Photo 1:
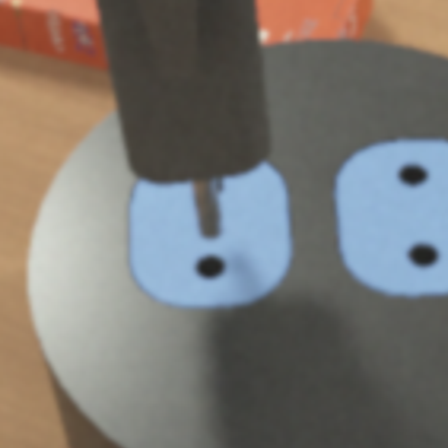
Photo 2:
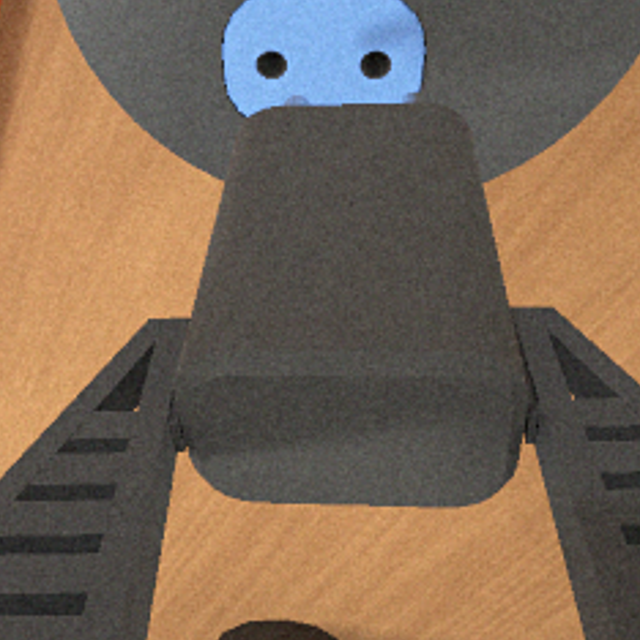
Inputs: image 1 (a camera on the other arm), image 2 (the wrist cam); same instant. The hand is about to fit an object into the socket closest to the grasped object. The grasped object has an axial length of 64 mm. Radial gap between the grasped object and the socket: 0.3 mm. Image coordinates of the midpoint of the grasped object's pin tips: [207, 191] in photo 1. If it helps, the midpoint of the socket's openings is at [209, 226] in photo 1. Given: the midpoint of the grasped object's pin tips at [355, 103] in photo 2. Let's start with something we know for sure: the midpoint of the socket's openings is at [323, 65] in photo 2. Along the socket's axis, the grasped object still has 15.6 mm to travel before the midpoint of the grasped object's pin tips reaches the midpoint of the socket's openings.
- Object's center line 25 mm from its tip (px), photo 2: [353, 196]
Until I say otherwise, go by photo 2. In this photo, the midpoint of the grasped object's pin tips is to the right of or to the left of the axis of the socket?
Right
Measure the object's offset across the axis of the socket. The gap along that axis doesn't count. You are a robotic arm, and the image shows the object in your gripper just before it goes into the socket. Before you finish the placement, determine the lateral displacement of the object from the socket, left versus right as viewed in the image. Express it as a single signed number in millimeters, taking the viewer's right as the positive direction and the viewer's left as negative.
+5.1 mm
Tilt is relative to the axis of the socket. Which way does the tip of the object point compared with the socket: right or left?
Right
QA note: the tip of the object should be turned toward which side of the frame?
Left
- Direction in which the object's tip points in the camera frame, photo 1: [0.10, 0.64, 0.76]
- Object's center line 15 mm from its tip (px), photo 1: [198, 130]
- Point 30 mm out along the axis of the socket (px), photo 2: [324, 153]
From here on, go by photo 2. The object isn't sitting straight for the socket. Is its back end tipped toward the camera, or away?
Away
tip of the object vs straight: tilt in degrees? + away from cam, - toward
-1.7°
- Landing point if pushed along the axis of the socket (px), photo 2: [351, 62]
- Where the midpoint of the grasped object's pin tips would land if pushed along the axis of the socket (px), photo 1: [213, 247]
